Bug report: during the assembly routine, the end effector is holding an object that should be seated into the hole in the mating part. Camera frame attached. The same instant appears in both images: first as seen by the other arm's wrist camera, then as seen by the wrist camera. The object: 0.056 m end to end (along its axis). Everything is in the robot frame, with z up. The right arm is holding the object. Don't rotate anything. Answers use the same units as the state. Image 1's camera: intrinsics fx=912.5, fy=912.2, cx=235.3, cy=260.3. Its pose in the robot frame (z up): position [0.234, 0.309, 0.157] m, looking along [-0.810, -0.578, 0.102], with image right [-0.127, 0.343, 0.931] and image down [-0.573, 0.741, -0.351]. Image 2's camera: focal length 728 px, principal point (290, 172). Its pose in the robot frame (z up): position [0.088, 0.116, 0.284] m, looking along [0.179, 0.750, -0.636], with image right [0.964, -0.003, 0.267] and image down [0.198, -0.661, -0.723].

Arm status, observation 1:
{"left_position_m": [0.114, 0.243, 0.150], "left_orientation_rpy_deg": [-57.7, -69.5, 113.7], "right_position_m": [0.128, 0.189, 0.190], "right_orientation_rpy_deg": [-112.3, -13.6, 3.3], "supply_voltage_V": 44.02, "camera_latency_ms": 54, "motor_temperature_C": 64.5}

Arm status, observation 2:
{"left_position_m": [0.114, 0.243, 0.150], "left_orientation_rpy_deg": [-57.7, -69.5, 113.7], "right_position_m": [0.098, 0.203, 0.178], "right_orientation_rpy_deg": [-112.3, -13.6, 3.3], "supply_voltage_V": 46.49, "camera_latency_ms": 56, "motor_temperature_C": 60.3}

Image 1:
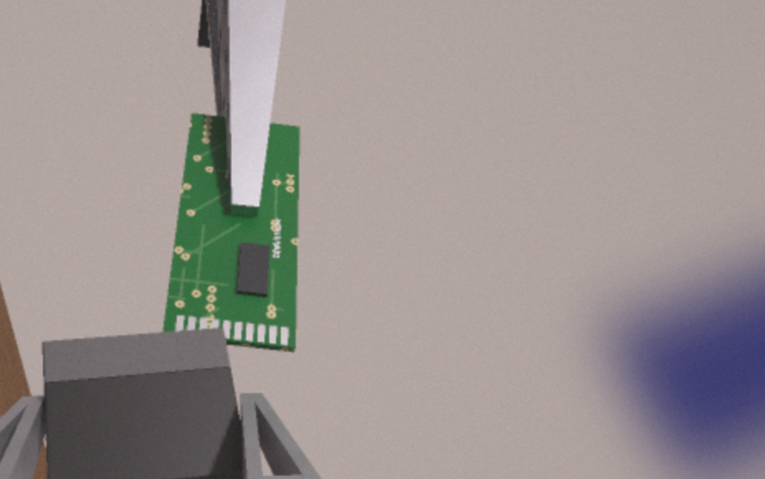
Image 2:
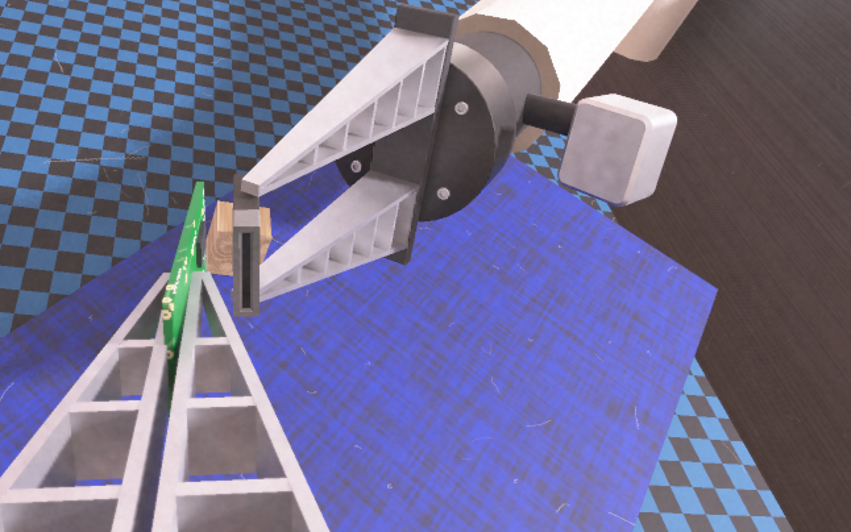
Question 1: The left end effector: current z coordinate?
0.150 m
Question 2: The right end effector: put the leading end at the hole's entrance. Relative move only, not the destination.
[0.013, 0.002, -0.015]
